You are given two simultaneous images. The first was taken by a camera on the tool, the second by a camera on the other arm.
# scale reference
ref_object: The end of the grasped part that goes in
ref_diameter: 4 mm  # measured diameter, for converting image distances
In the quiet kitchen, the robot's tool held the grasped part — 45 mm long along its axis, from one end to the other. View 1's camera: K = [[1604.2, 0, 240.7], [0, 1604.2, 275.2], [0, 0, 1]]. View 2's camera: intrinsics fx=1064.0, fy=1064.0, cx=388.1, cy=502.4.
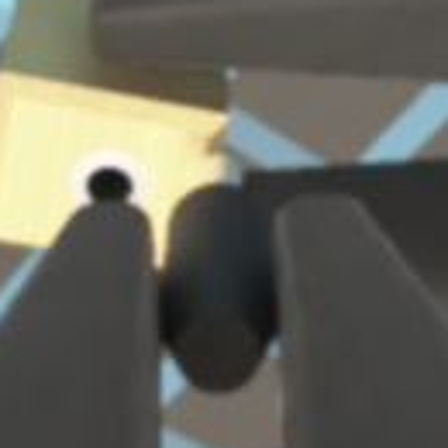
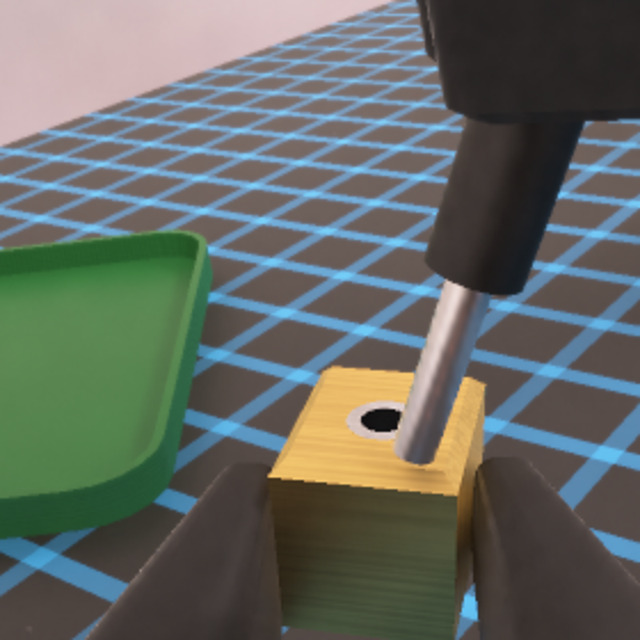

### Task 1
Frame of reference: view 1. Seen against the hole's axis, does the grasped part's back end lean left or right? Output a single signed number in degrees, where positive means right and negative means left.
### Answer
-2
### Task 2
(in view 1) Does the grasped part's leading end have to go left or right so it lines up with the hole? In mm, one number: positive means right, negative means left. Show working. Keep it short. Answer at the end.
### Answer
Tip at [218, 175], hole at [109, 186]
Gap along the axis ≈ 2.0 mm
Pushed straight in, it lands at [218, 163]
Its miss has a component of 108.7 px right
Scale that way ≈ 11.01 px/mm
Offset = 108.7 / 11.01 = 9.9 mm
Answer: -9.9
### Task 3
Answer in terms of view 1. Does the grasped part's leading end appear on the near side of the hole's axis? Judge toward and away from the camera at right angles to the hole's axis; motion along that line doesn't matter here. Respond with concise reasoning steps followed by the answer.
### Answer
View 1: tip at [218, 175], hole at [109, 186]
View 2: tip at [411, 457], hole at [383, 420]
Let g be the gap along the axis, d the offset away from view 1's camera, and s the offset to the right in view 1
s ≈ 9.9 mm
In view 1 it looks -1.7 mm out along the axis: 0.52 g + 0.85 d - 0.05 s = -1.7
In view 2 it looks -3.4 mm out along the axis: 0.86 g + 0.01 d - 0.51 s = -3.4
Solving: g = 1.9 mm, d = -2.6 mm
Answer: yes
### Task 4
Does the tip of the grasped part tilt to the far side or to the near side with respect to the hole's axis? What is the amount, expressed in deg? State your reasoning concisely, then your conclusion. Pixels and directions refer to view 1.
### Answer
If it were straight, the grasped part would be seen about 31° from end-on
It's seen about 15° from end-on
Its back end leans 31 - 15 = 16° to the near side, so its tip points to the far side
Answer: far side, 16°
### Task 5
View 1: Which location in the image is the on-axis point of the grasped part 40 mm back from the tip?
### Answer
[218, 329]
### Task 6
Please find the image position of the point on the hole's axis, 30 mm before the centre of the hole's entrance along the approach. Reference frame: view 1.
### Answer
[95, 393]
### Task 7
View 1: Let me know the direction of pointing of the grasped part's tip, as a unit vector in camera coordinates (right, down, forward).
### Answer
[-0.01, -0.31, 0.95]
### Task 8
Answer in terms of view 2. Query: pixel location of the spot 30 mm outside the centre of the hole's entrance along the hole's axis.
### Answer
[376, 102]
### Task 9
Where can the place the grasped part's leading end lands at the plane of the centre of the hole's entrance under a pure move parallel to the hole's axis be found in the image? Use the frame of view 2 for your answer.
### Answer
[411, 476]
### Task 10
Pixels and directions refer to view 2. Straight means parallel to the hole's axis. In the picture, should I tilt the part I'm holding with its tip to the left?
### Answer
No
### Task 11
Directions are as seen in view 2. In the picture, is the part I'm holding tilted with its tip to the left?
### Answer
Yes
